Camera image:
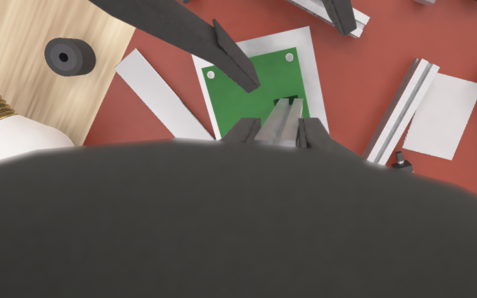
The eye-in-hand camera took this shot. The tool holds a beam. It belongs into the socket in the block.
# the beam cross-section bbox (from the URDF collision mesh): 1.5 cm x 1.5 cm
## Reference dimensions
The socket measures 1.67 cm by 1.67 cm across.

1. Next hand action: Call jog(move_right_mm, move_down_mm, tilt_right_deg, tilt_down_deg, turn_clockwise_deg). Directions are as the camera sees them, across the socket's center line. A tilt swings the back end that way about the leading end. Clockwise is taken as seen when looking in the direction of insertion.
jog(-2.4, 0.4, 3, 0, -12)
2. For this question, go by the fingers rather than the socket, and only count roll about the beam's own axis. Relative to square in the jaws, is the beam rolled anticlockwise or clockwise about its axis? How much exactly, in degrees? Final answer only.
0.0 deg
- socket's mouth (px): [287, 109]
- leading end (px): [291, 109]
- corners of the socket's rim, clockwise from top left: [273, 99], [297, 94], [302, 118], [278, 123]
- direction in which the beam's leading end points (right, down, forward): [0.06, -0.27, 0.96]
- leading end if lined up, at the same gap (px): [287, 110]
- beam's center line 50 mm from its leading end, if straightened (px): [291, 127]
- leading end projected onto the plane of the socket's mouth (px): [291, 108]
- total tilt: 3.4 deg
